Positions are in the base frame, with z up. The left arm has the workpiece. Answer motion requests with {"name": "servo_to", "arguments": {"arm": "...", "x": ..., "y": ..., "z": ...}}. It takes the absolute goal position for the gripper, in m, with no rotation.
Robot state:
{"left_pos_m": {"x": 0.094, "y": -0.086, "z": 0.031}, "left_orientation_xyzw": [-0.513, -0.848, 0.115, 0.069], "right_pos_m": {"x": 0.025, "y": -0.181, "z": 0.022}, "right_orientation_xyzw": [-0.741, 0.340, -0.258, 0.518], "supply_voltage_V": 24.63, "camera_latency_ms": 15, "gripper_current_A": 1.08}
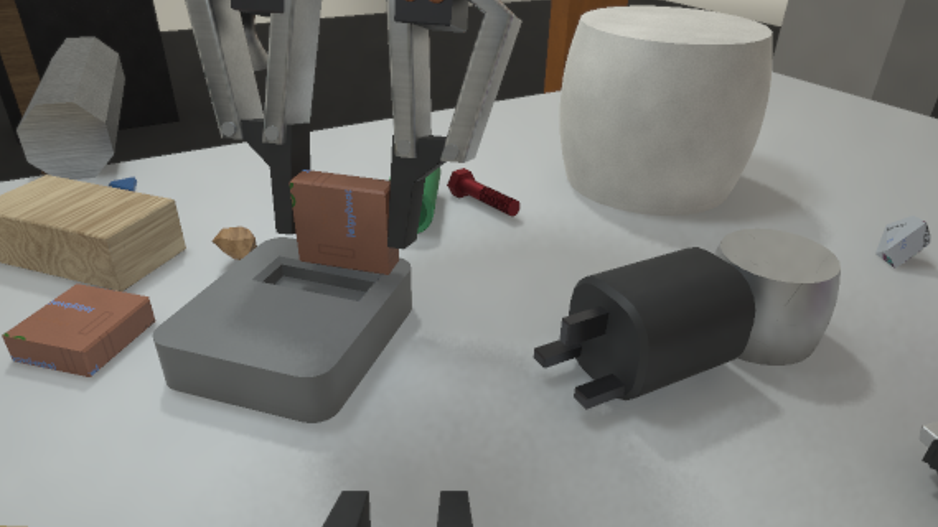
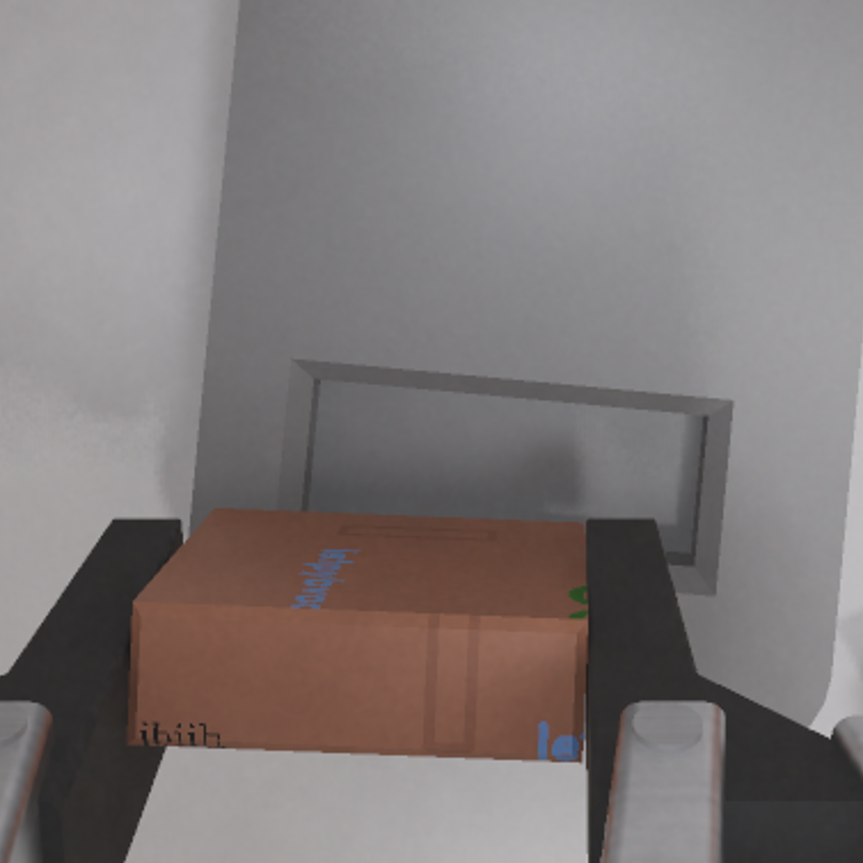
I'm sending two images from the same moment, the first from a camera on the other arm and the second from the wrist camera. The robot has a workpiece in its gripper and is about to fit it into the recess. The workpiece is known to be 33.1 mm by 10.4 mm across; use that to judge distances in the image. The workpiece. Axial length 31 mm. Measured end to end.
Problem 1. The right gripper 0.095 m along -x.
{"name": "servo_to", "arguments": {"arm": "right", "x": -0.070, "y": -0.181, "z": 0.022}}

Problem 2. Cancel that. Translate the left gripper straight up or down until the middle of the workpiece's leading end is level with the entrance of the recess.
{"name": "servo_to", "arguments": {"arm": "left", "x": 0.094, "y": -0.086, "z": 0.028}}

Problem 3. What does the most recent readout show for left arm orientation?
[-0.513, -0.848, 0.115, 0.069]
